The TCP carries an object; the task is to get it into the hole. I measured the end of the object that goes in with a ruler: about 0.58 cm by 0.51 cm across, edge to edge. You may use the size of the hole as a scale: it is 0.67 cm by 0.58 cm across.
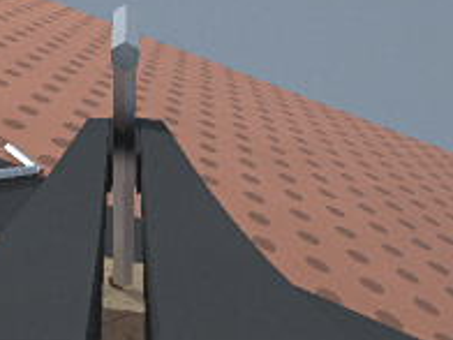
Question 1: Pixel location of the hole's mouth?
(118, 282)

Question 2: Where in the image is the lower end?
(123, 281)

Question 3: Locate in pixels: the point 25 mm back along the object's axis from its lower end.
(124, 200)

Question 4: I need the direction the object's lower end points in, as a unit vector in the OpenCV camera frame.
[-0.01, 0.91, 0.41]

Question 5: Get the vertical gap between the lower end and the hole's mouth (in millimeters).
1.9 mm

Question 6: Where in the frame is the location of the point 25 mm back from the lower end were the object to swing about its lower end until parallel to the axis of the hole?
(156, 201)

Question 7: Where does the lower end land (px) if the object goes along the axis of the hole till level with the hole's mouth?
(120, 287)

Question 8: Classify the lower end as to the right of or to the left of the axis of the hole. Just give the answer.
Right

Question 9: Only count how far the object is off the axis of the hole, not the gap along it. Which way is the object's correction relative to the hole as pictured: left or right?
Left

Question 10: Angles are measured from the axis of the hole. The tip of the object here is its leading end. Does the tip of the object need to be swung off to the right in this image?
No.

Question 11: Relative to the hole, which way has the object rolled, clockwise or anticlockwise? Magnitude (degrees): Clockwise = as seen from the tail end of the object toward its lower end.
Unclear from this view: probably between 25° clockwise and 21° anticlockwise. A closer look or another angle would help.

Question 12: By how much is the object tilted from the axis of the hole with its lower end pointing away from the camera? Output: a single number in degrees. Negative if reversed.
10
